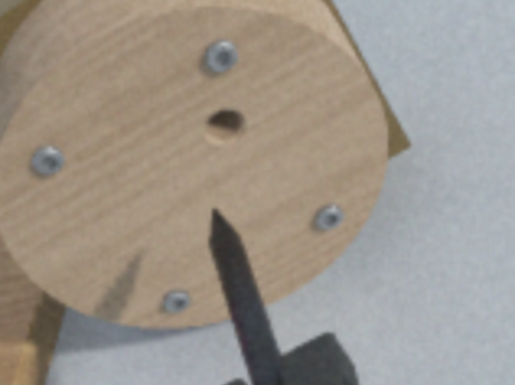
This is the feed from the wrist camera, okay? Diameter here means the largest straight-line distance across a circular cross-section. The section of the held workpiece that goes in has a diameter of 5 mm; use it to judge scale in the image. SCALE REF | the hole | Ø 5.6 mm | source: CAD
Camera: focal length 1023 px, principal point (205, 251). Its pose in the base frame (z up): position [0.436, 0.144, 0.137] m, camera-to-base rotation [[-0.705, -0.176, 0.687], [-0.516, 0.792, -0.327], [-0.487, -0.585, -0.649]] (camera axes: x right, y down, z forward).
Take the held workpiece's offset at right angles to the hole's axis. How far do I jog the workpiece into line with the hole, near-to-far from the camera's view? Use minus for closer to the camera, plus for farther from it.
-3.6 mm
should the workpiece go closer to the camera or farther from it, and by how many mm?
closer to the camera, 3.6 mm
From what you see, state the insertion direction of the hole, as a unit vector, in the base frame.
[0.75, -0.66, 0.00]
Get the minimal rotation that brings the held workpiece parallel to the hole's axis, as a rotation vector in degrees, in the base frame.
[1, 1, 0]
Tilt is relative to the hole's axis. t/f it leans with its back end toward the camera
false
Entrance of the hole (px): (224, 127)
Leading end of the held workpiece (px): (214, 209)
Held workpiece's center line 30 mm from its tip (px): (262, 358)
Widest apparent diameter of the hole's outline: 36 px
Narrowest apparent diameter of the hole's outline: 28 px
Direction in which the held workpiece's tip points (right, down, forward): [-0.20, -0.68, 0.71]
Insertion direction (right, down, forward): [-0.18, -0.66, 0.73]
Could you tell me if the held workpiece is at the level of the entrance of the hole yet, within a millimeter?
No
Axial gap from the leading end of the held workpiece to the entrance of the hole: 13.9 mm
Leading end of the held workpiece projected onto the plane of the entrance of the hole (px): (198, 155)
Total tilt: 2 degrees
